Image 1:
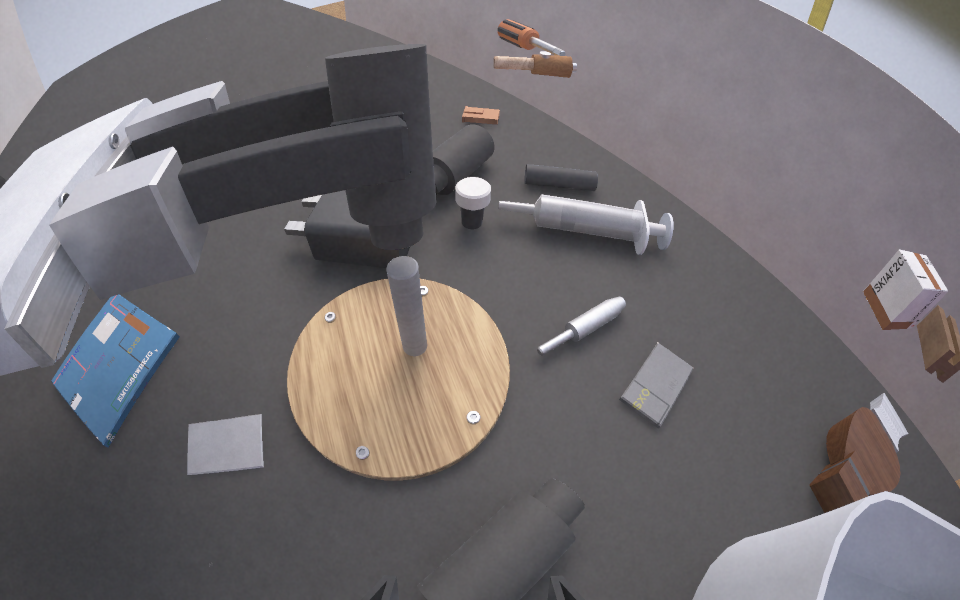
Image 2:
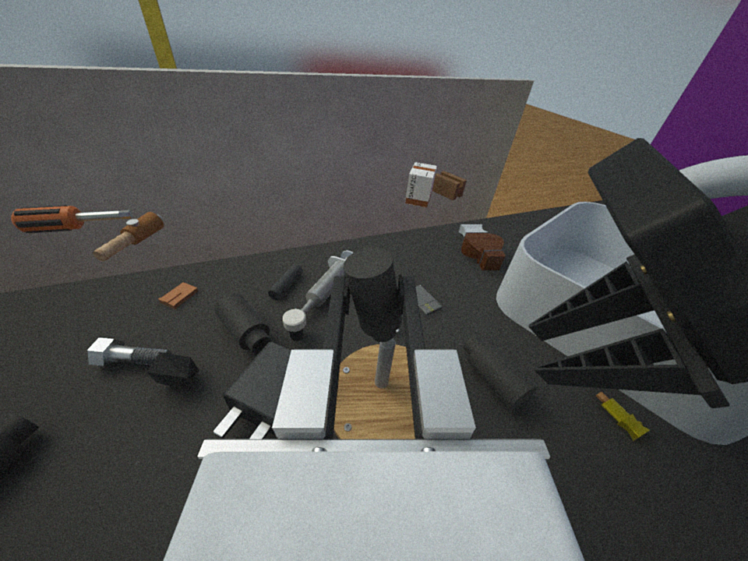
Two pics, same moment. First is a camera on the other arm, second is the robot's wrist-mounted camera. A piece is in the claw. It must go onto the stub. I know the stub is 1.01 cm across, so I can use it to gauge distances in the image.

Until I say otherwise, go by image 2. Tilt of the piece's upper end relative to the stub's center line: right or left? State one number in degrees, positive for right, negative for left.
-14
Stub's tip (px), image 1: (402, 266)
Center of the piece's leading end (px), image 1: (397, 236)
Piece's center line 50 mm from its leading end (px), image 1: (377, 68)
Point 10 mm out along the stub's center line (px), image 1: (398, 243)
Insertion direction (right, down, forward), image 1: [-0.04, 0.61, 0.79]
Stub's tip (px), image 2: (388, 342)
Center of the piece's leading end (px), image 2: (383, 332)
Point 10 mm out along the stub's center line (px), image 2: (389, 332)
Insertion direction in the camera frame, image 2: [-0.07, 0.75, 0.65]
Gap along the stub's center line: 9.6 mm
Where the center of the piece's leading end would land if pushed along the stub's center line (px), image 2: (382, 341)
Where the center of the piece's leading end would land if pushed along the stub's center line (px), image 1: (400, 258)
